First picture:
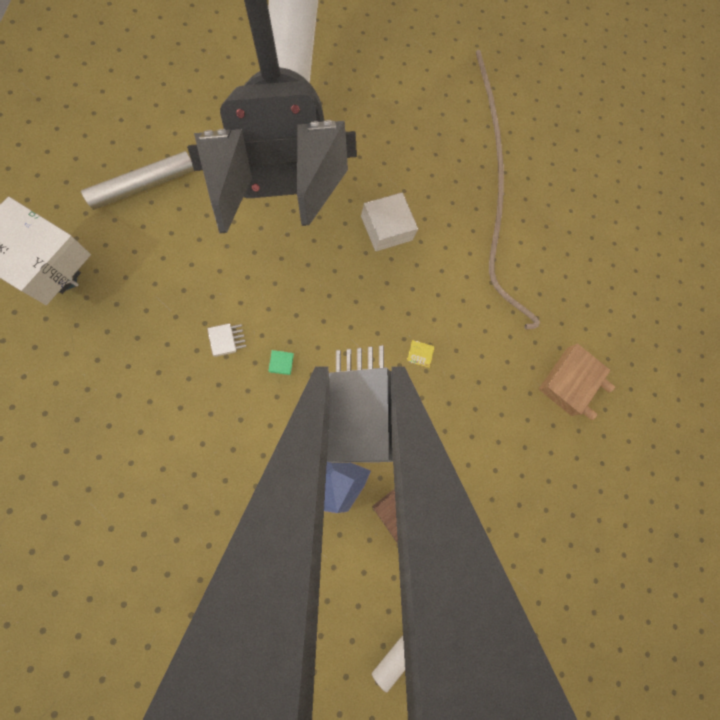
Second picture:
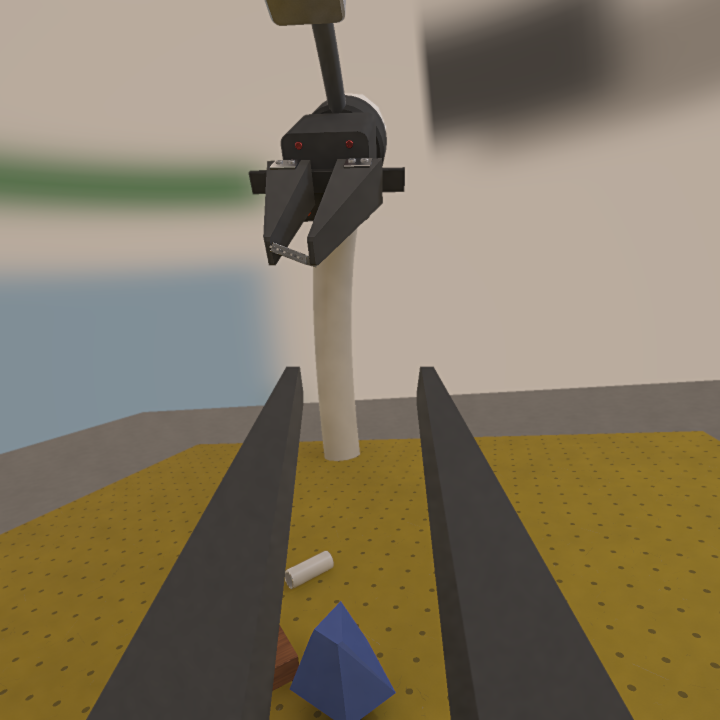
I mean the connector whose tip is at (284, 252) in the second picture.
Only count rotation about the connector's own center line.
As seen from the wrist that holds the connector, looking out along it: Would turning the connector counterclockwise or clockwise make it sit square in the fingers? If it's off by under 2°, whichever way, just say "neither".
clockwise
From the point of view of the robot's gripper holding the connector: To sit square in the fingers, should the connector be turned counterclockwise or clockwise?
clockwise
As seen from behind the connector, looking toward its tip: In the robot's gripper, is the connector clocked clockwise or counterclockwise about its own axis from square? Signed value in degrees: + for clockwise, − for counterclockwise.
-20.1
